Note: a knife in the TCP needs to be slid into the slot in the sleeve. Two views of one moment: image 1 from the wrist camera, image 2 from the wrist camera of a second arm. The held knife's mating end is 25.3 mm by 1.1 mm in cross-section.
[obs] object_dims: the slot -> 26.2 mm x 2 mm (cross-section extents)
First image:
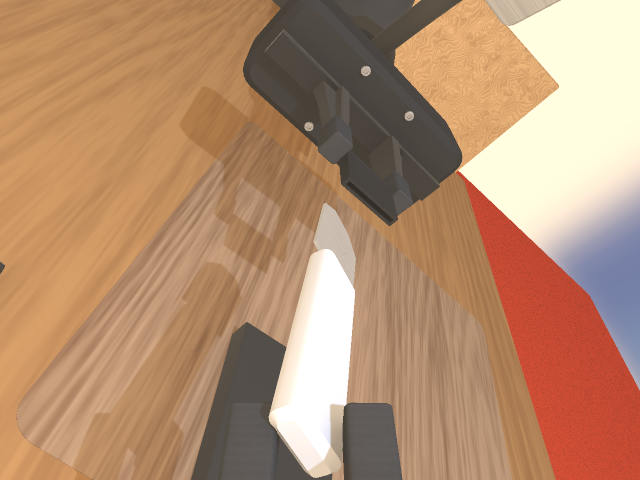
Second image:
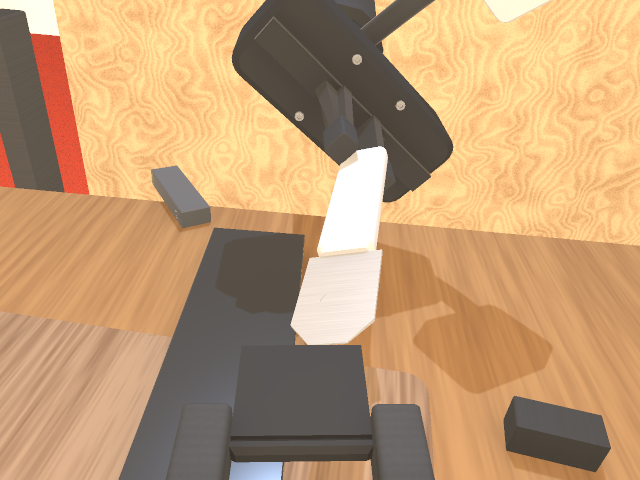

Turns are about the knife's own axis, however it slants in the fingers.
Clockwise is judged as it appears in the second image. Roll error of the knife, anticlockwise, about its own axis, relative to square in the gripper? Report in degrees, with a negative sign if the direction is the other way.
-28

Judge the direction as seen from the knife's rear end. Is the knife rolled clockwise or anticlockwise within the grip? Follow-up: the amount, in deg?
28° anticlockwise

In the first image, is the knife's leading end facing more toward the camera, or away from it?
Away
